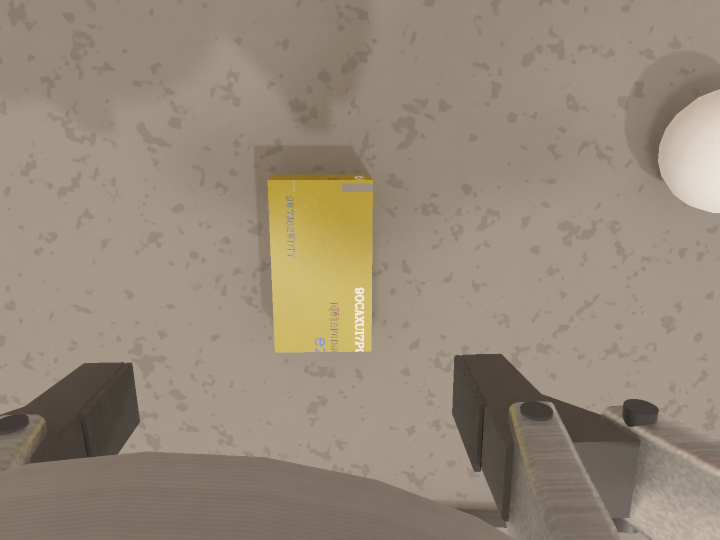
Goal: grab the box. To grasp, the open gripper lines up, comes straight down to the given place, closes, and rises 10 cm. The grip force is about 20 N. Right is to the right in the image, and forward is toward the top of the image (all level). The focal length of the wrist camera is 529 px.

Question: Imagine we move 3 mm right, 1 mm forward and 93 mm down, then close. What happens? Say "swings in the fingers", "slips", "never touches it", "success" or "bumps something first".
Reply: success
